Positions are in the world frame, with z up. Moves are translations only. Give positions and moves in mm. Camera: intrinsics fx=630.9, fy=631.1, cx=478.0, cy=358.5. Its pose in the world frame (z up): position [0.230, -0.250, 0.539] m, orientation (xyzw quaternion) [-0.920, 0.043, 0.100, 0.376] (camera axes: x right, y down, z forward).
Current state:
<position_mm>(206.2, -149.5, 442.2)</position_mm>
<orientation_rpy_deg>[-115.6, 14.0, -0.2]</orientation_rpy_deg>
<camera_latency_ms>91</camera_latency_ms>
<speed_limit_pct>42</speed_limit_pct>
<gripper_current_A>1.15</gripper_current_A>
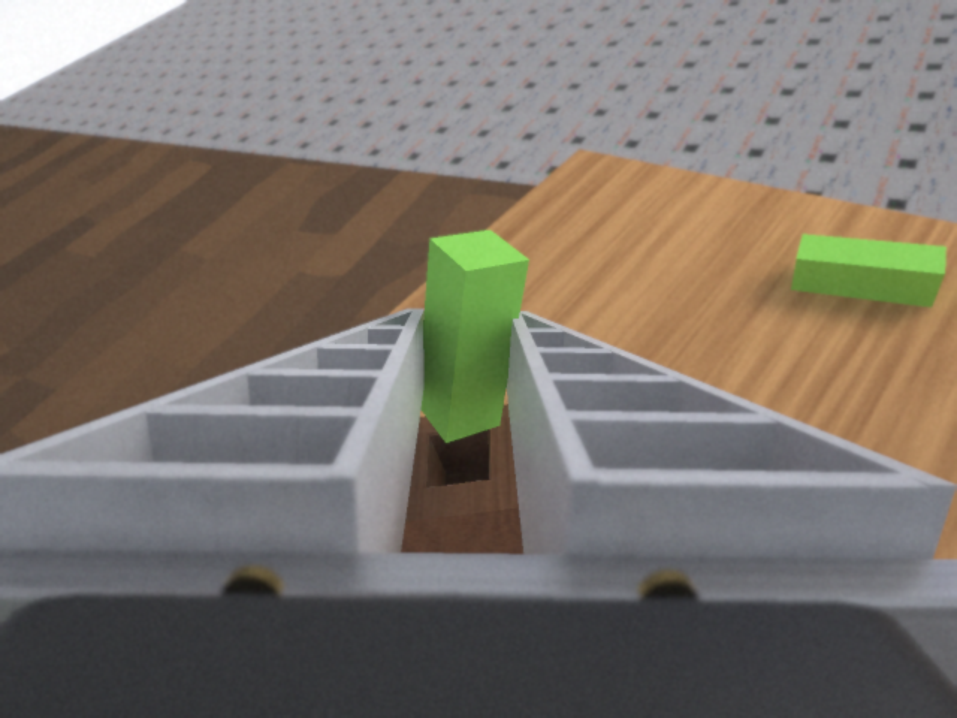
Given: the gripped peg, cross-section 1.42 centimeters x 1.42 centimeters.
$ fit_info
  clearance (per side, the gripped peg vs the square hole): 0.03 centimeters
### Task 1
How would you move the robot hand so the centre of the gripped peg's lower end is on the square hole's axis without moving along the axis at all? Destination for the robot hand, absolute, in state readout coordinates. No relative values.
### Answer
(204.2, -155.1, 442.2)
